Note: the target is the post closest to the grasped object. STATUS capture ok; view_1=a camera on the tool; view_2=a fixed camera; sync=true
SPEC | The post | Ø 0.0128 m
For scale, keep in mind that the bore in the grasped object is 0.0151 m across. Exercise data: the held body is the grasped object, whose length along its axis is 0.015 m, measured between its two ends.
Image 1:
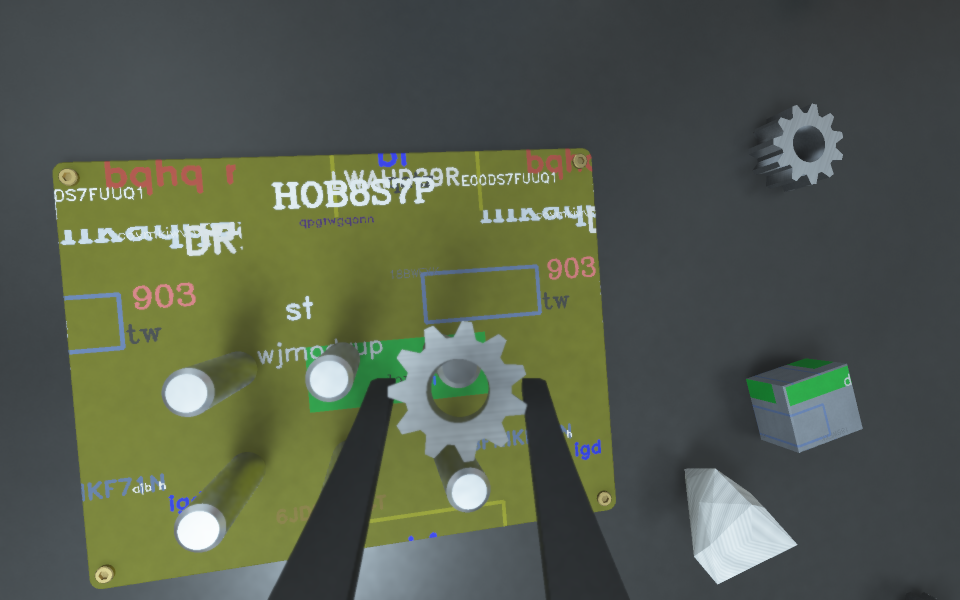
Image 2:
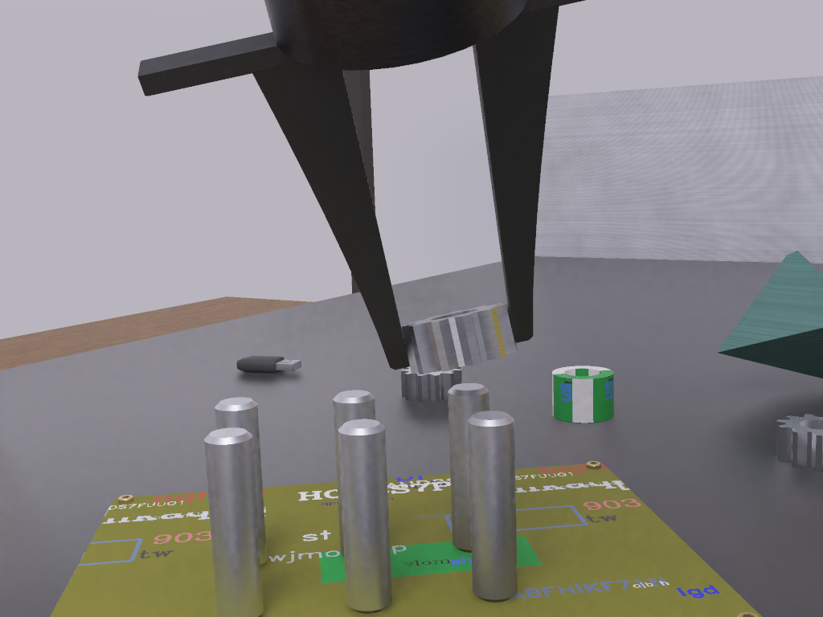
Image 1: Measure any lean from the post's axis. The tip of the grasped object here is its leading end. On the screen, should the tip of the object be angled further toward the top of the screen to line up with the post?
Yes
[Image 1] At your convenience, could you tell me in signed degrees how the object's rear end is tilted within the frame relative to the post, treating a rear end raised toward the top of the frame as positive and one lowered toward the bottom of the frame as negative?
+6°
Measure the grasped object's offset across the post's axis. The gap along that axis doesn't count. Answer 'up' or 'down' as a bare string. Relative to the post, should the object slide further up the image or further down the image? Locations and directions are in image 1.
up
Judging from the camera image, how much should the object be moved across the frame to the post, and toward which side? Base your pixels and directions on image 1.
1.4 mm toward the right
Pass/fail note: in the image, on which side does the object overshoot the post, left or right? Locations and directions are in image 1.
Left
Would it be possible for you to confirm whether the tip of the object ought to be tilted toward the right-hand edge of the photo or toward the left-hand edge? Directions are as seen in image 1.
It ought to be tilted toward the left-hand edge.
